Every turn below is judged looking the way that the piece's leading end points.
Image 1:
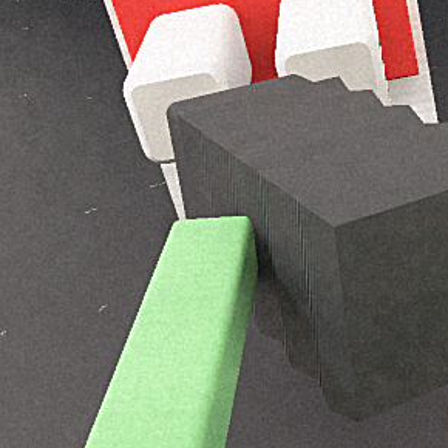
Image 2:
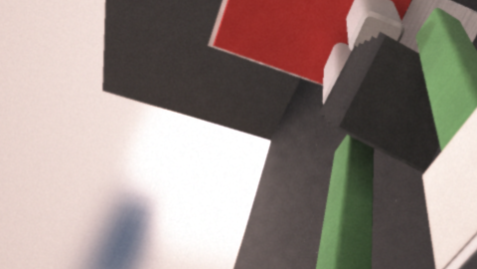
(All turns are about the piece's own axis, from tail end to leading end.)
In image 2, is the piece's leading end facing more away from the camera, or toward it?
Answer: Away

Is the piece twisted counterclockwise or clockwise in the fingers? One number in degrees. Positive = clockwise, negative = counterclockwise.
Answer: -2

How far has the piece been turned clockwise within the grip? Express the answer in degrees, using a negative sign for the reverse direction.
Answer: -2
